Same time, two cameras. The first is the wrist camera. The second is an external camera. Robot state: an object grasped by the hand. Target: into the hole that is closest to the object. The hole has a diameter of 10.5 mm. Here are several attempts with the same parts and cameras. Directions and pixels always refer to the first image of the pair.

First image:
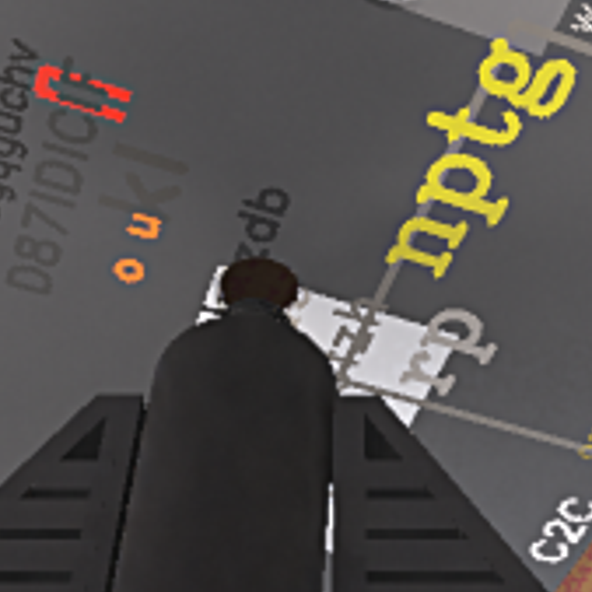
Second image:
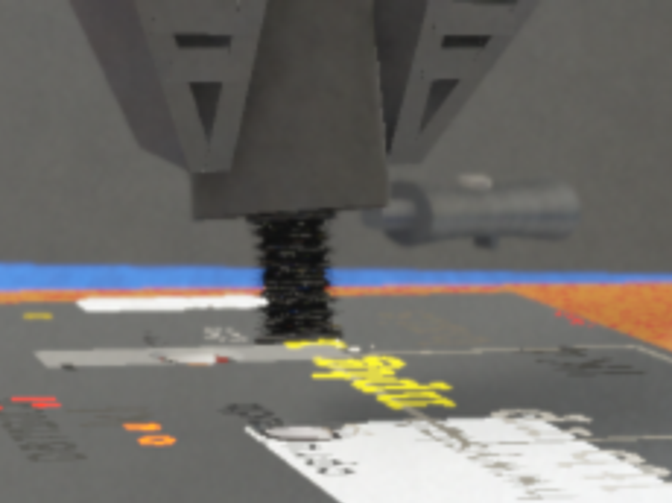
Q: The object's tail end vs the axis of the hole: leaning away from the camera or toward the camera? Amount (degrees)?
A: toward, 8.6°
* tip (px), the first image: (254, 330)

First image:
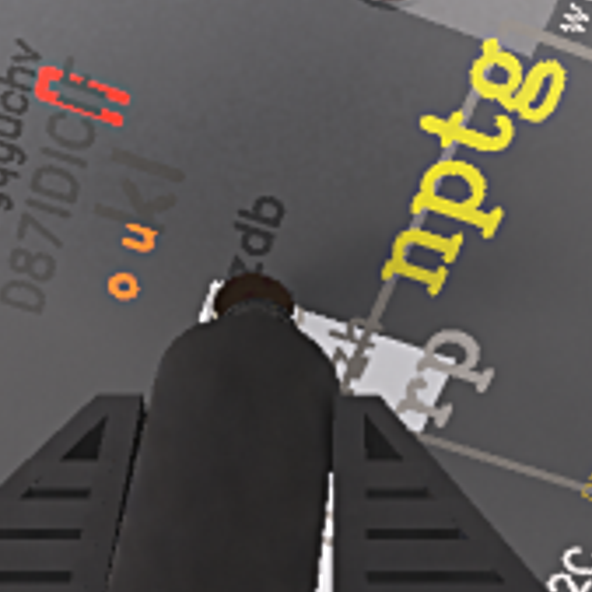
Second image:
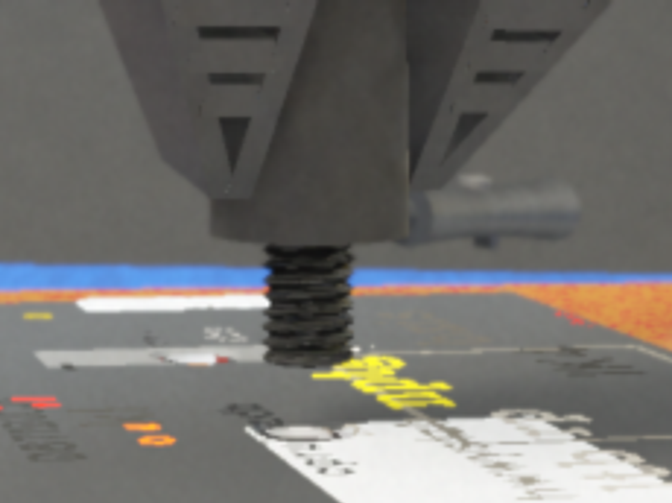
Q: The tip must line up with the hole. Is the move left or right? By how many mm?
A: left, 1.1 mm
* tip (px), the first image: (258, 331)

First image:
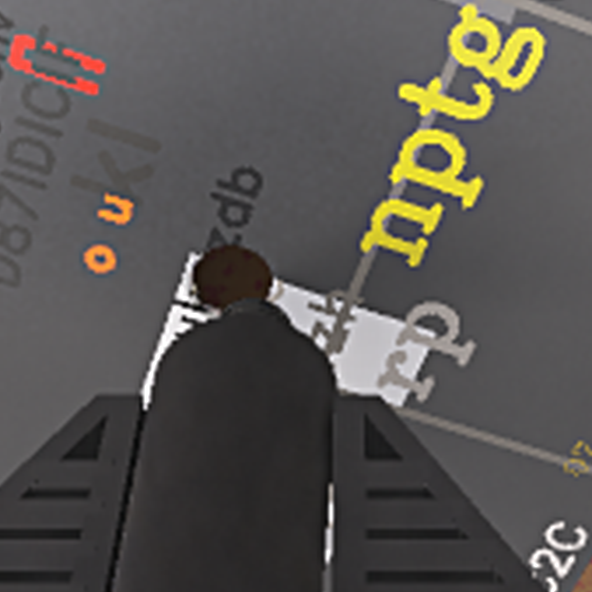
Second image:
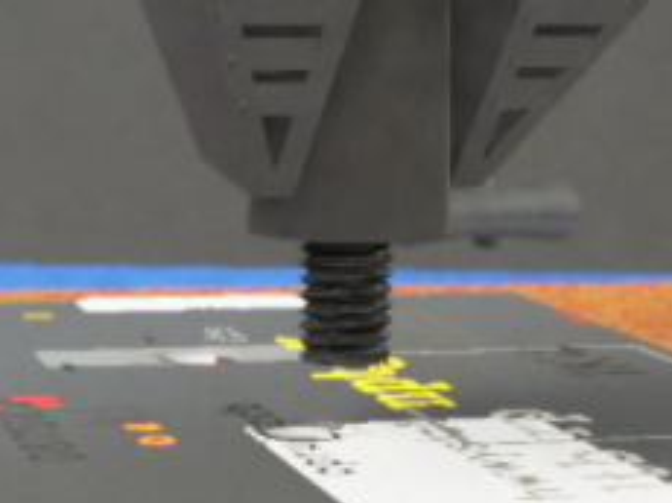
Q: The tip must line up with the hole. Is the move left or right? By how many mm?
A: left, 3.7 mm
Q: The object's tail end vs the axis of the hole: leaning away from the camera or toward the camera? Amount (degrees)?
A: 0.0°
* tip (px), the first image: (254, 330)

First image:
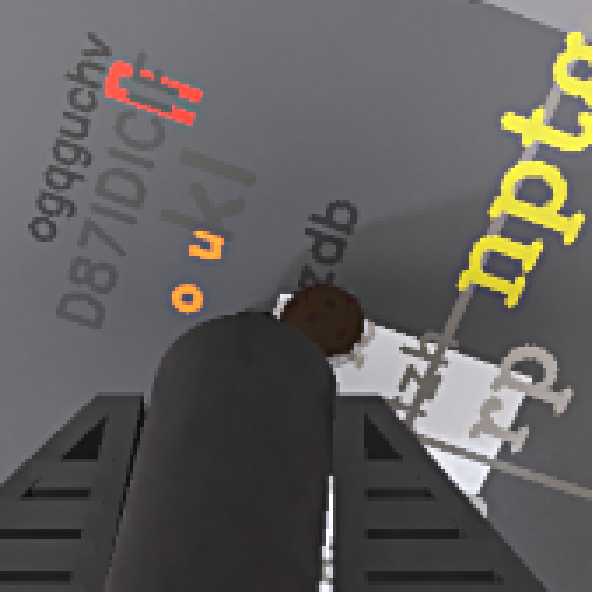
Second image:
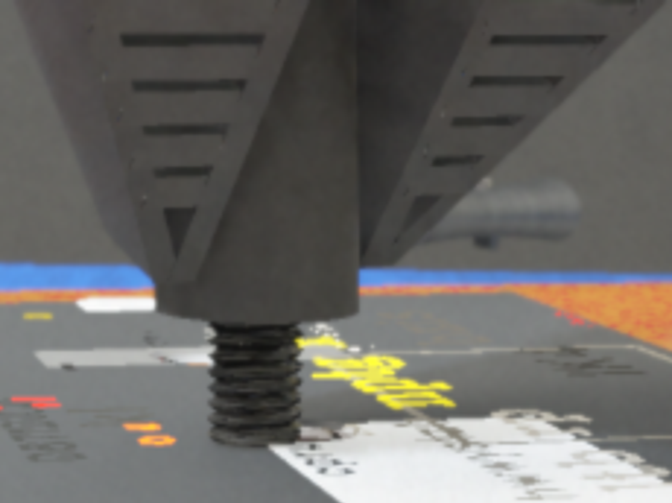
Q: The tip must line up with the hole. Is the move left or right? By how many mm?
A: right, 7.9 mm
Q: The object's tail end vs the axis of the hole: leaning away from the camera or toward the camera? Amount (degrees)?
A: 0.0°
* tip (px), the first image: (255, 344)

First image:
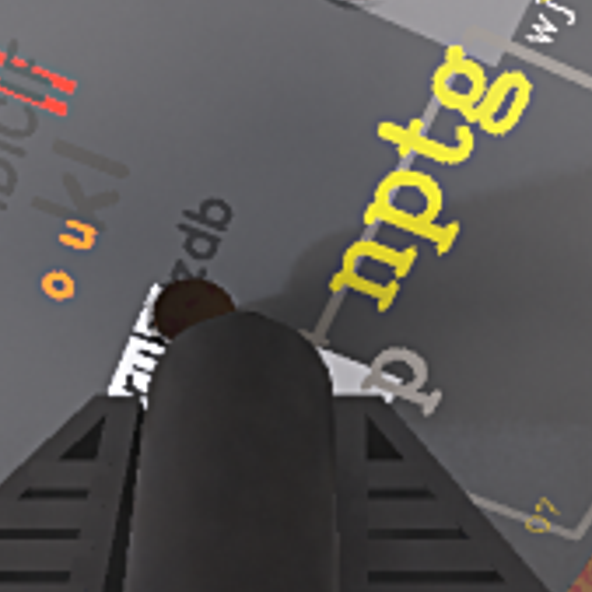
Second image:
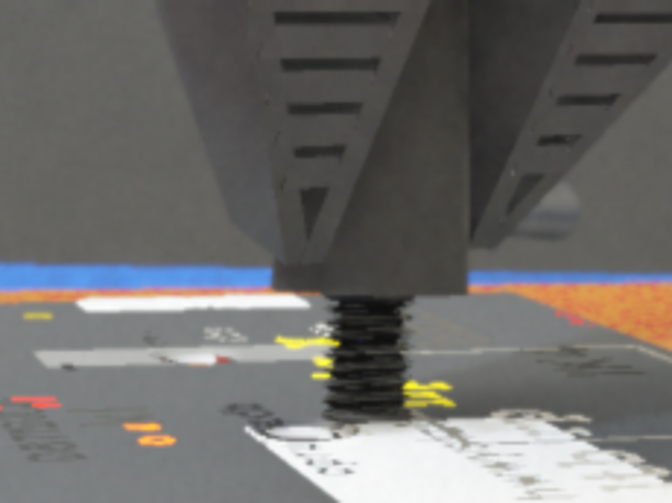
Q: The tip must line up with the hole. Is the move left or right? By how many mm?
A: left, 6.5 mm
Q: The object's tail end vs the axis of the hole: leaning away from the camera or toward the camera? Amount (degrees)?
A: toward, 5.0°
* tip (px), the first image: (242, 344)
